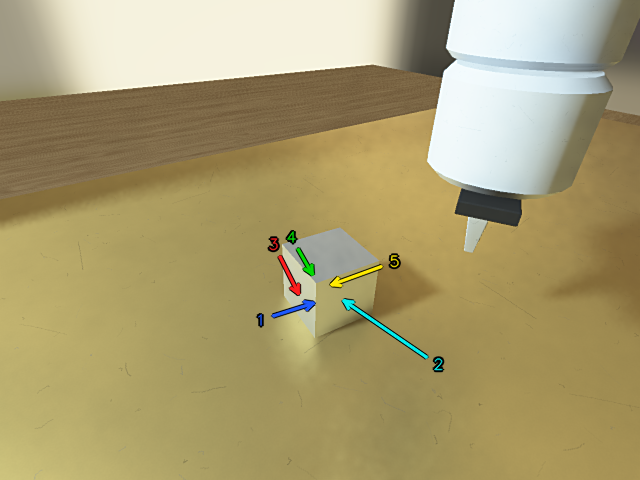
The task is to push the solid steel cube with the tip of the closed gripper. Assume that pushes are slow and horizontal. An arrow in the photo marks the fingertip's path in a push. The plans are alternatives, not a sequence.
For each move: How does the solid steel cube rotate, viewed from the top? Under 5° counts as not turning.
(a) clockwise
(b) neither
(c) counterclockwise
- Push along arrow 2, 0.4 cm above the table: c
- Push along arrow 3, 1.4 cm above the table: c
